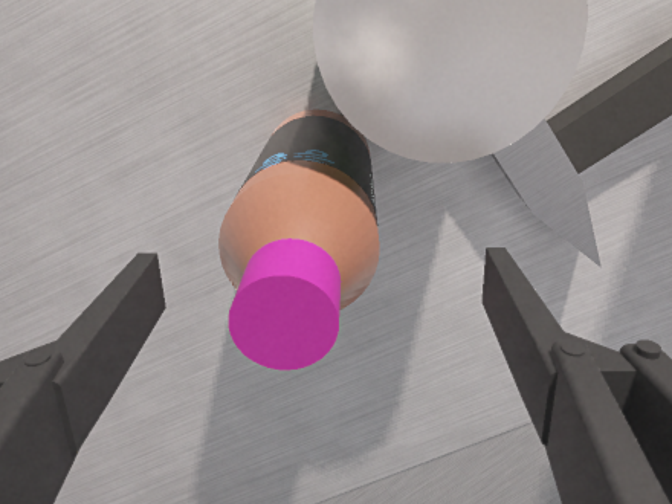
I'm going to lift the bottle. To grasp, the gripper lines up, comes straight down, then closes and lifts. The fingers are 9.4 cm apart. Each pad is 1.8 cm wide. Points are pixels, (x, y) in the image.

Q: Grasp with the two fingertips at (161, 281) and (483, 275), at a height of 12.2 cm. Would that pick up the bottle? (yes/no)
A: yes
